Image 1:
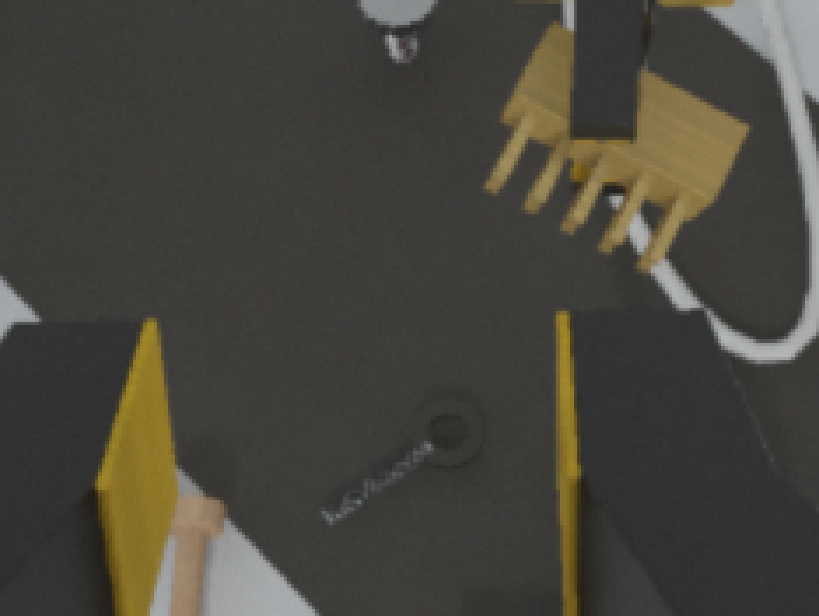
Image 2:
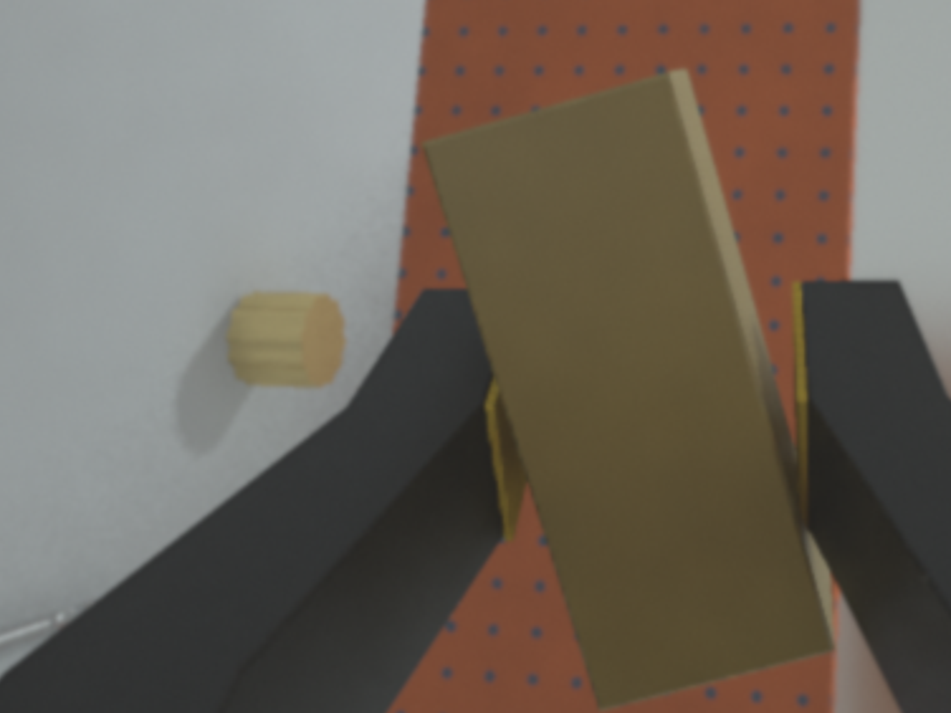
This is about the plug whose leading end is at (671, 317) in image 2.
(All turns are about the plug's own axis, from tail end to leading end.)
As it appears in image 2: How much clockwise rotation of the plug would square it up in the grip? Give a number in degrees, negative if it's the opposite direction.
+14

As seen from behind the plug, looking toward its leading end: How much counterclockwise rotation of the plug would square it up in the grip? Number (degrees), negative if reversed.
-14
